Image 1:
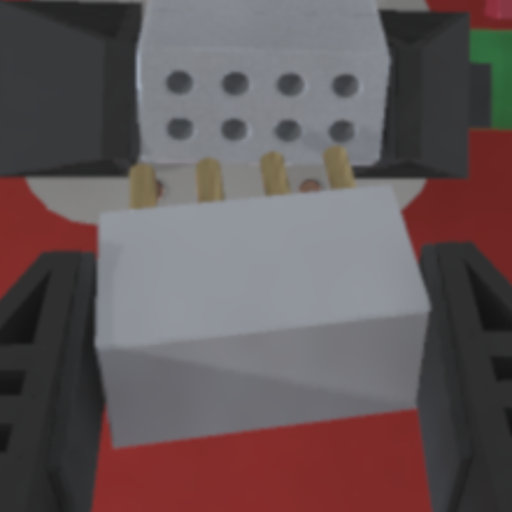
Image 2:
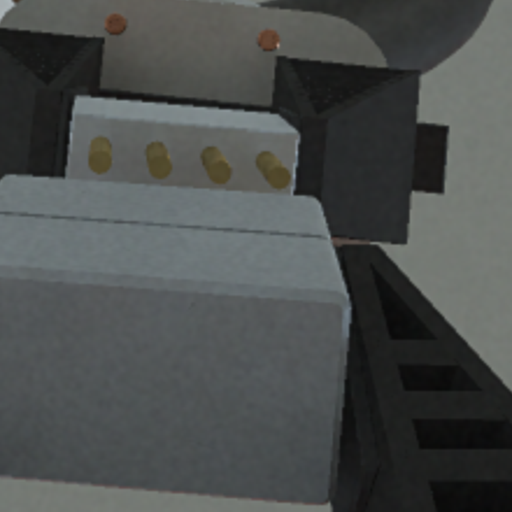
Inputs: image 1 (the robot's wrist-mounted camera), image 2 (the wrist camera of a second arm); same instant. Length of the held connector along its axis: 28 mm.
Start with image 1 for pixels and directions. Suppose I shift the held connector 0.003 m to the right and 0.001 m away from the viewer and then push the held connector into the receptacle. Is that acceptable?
Not yet. Tilt the held connector's rear end 6° to the left and 7° toward the viewer, pivoting on its leading end. Roll it 3° clockwise, as seen from its rear end. Then make that move, and push it straight in.
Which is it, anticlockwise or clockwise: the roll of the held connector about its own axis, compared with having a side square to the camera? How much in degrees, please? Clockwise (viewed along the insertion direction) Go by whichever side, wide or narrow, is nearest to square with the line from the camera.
Clockwise, 5°
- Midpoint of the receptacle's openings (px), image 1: (262, 109)
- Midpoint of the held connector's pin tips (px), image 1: (240, 186)
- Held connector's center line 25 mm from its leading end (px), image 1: (264, 355)
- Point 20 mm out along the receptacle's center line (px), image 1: (264, 195)
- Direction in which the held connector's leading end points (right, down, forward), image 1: [-0.15, -0.56, 0.81]
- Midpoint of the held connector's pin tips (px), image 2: (187, 199)
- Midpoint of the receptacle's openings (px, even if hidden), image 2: (154, 269)
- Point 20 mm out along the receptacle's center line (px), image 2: (164, 205)
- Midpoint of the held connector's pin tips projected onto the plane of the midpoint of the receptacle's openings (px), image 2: (181, 262)
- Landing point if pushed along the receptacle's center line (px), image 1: (241, 102)
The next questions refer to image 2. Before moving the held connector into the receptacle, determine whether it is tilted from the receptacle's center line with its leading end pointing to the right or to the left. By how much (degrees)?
Right, 6°
